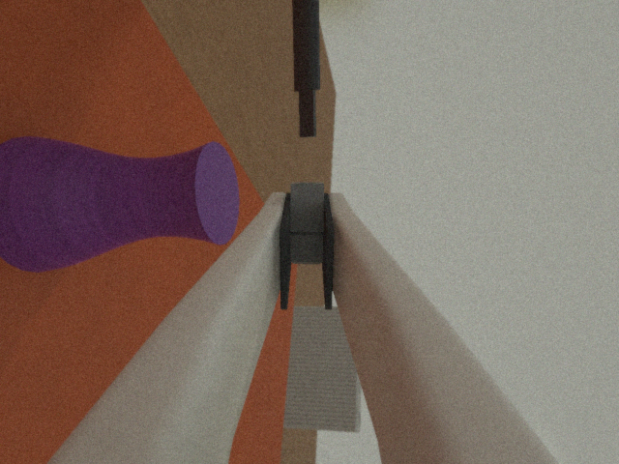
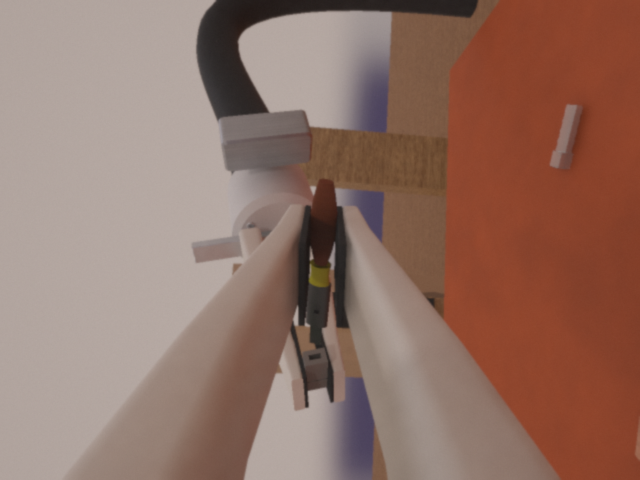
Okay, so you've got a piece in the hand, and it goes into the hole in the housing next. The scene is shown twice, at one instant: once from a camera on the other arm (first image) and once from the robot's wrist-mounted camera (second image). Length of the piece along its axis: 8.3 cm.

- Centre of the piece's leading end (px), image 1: (307, 137)
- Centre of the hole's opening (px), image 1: (307, 182)
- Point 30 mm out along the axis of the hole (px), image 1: (308, 76)
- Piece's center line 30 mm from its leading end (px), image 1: (305, 28)
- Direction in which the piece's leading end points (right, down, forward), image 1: [0.02, 0.99, 0.14]
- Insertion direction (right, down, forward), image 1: [-0.01, 0.98, 0.17]
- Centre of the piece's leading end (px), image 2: (315, 342)
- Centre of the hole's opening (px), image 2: (315, 356)
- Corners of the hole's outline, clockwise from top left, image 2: (308, 355), (320, 352), (321, 358), (309, 360)
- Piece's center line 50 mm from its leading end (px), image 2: (320, 261)
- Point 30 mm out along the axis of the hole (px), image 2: (314, 315)
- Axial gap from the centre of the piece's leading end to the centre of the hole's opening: 13 mm
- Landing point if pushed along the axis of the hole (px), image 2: (315, 359)
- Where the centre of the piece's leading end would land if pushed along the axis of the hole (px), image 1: (307, 182)

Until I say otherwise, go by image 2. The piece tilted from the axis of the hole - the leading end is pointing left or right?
Left

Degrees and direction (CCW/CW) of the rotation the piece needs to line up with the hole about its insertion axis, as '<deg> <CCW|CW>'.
25 CCW

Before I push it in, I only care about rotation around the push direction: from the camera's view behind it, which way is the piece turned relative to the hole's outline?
Clockwise

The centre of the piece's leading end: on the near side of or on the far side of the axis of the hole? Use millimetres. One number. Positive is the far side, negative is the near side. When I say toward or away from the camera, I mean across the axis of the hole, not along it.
-1

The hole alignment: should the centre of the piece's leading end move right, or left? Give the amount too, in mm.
0 mm

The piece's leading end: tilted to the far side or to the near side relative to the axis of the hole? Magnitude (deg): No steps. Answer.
Far side, 2°

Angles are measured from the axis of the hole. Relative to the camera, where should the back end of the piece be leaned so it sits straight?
Away from the camera

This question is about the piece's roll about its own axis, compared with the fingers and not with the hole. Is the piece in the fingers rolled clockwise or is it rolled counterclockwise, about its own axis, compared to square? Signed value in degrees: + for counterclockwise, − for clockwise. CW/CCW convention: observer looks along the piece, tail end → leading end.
-11
